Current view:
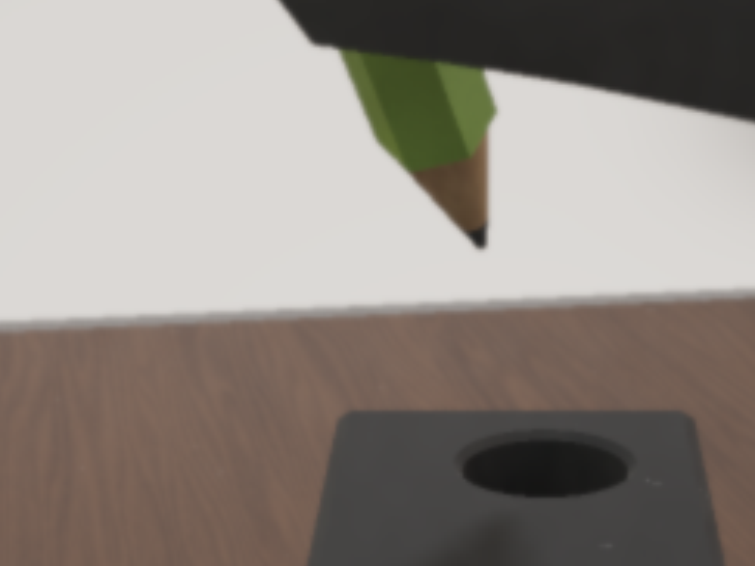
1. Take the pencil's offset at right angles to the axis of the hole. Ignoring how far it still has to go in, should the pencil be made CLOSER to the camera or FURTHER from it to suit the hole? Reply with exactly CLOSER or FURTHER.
FURTHER

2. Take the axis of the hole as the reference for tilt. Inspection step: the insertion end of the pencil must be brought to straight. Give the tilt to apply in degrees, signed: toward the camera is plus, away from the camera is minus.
30°

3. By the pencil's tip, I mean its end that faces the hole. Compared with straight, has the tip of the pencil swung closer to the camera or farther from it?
farther

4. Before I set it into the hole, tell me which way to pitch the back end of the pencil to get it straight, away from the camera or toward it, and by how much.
Away from the camera by 30°

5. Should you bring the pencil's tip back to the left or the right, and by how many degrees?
The left, 14°

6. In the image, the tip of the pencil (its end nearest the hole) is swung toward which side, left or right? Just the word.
right

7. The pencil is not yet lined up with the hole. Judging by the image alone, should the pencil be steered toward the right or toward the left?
Toward the right

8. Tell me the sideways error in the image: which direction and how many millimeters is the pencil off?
Left, 4.9 mm
